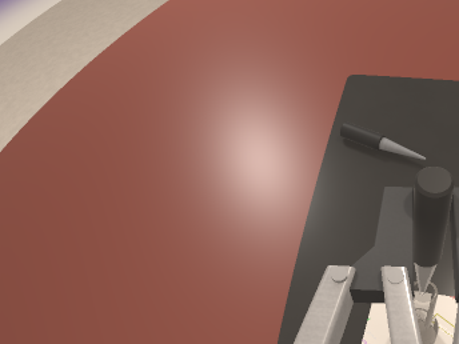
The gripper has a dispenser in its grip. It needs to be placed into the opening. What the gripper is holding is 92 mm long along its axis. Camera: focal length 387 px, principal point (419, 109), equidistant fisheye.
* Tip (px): (422, 293)
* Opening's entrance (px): (423, 292)
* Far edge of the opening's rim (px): (425, 282)
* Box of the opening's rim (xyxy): [412, 282, 435, 302]
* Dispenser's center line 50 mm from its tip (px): (427, 246)
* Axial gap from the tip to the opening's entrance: 7.7 mm
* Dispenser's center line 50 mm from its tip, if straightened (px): (429, 242)
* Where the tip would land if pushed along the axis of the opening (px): (421, 299)

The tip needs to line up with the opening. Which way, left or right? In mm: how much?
Right, 0.6 mm

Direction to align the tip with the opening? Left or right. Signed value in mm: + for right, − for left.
+0.6

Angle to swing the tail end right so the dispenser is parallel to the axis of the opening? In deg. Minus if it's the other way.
+0.8

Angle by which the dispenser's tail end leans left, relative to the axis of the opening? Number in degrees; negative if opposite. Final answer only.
+0.8

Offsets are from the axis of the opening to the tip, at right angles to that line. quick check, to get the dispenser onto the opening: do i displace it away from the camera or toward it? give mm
away from the camera, 4.4 mm

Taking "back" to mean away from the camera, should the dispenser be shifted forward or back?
back

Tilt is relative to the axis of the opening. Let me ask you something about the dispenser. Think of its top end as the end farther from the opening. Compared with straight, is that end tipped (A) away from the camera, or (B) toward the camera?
B

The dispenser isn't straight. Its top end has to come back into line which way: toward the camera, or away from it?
away
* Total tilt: 2.2 deg
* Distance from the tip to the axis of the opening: 4.4 mm
